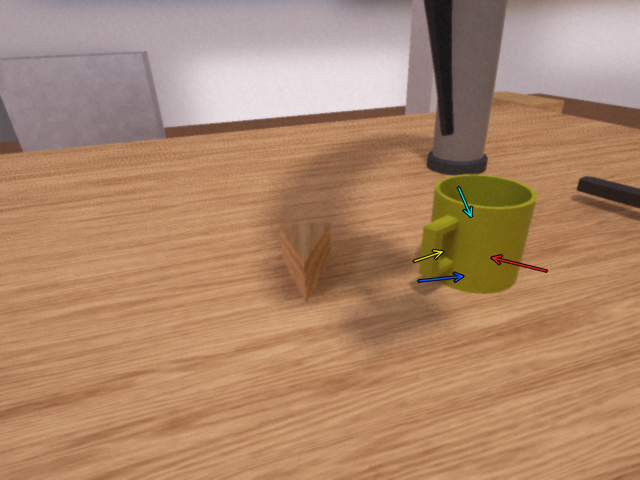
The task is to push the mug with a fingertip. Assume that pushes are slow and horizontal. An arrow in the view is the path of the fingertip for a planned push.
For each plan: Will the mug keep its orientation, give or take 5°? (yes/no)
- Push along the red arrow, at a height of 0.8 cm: no
